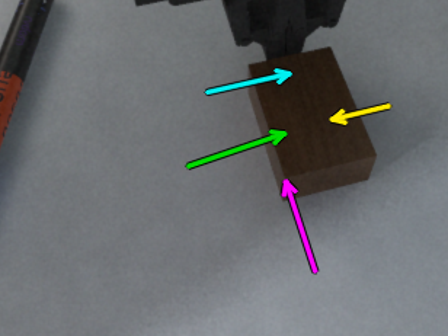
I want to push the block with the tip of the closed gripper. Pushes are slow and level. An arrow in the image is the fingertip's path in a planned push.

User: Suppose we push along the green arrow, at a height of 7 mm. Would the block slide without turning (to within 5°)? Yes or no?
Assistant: Yes
